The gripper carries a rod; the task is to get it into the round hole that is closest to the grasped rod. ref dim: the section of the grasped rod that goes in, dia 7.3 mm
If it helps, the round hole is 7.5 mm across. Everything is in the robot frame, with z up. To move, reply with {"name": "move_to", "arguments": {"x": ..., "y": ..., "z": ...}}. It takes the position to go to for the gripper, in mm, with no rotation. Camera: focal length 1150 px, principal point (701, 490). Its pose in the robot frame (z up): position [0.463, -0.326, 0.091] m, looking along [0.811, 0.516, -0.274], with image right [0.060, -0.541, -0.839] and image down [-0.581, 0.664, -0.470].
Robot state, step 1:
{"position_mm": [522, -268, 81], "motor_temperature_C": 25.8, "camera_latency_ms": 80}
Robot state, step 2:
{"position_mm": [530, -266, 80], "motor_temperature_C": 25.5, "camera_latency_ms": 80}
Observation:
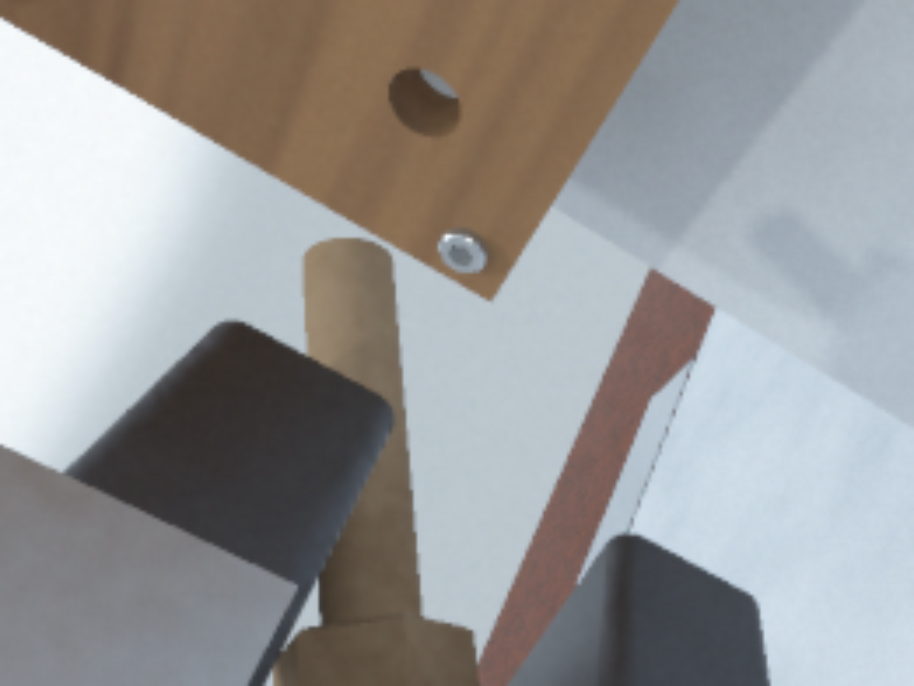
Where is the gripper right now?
[530, -266, 80]
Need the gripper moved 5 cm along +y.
{"name": "move_to", "arguments": {"x": 530, "y": -216, "z": 80}}
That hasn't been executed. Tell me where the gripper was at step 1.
[522, -268, 81]
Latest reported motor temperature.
25.5 C
